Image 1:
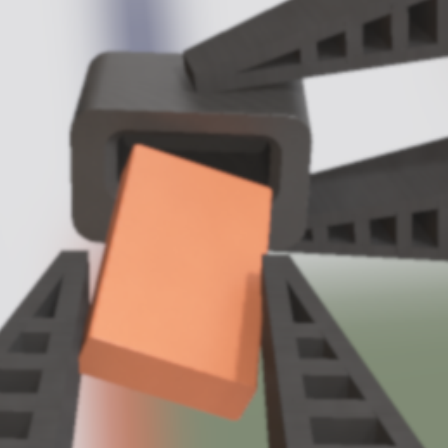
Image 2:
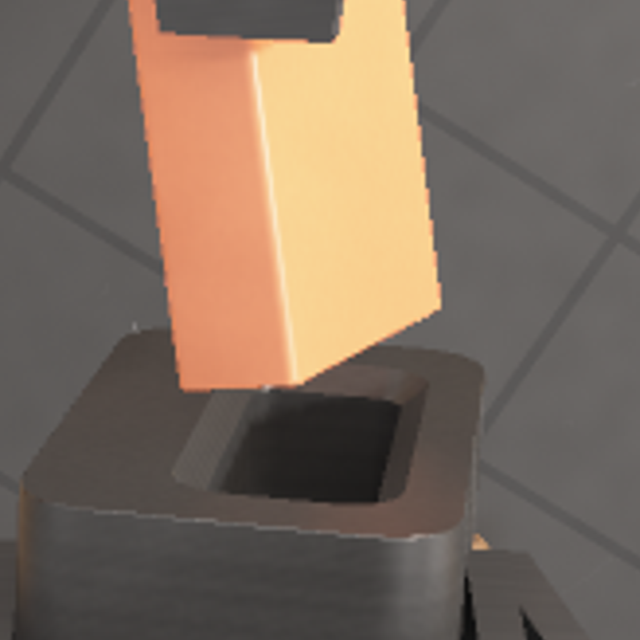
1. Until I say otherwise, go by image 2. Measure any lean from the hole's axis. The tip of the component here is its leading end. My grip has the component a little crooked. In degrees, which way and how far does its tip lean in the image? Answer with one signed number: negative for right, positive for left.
-11°

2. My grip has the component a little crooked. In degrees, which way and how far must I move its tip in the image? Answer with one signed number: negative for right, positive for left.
11°

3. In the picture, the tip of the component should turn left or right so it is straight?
left

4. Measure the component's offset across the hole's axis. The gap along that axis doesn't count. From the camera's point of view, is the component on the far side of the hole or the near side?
The near side

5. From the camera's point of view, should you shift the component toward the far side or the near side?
The far side

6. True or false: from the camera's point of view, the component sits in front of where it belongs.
True

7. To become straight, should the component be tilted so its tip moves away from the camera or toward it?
It should be tilted so its tip moves away from the camera.
